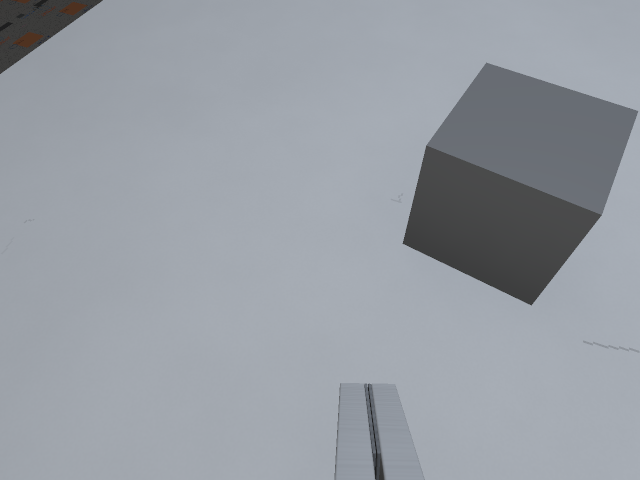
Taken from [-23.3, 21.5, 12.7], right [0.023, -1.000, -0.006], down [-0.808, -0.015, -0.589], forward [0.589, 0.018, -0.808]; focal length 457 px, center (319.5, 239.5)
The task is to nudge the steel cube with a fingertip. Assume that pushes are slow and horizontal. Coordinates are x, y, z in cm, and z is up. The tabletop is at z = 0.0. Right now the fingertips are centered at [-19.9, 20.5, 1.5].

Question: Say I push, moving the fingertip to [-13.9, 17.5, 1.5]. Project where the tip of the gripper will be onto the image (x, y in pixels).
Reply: [454, 211]

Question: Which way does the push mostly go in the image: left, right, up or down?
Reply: up

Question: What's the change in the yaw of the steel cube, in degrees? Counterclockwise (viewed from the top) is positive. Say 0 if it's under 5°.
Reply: -11
